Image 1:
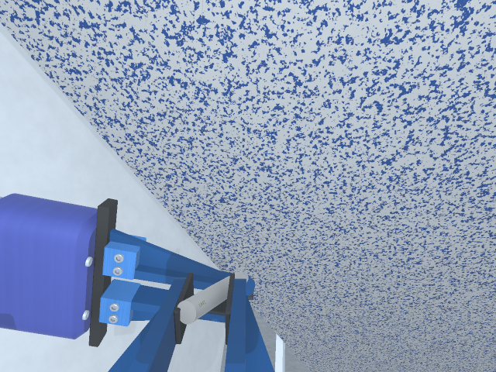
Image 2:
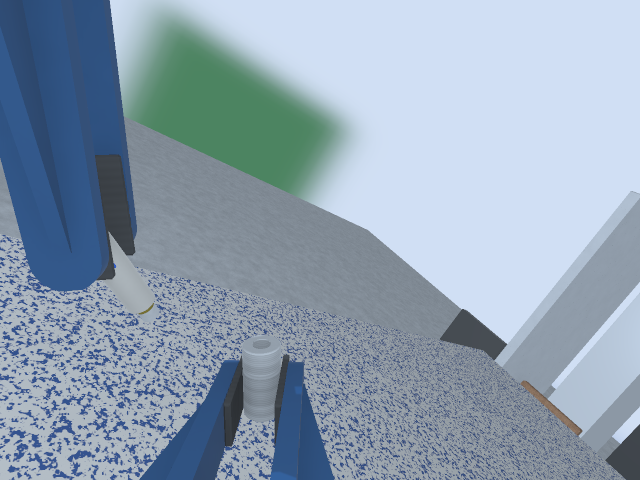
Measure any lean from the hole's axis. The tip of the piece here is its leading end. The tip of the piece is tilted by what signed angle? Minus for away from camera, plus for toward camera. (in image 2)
-21°
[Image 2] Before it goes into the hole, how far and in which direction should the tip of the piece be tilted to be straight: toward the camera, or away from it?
21° toward the camera
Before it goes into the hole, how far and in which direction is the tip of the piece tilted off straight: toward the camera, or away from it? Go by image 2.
21° away from the camera
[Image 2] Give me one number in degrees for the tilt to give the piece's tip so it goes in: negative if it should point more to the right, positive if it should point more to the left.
+20°
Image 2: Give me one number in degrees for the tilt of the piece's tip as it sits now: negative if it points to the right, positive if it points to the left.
-20°
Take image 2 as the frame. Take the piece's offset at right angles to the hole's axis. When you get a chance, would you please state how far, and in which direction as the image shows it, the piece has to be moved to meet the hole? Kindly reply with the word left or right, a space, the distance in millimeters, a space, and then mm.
right 30 mm
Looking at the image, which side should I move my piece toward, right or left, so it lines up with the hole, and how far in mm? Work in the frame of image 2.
Right, 30 mm
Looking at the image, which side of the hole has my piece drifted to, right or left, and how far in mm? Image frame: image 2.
Left, 30 mm
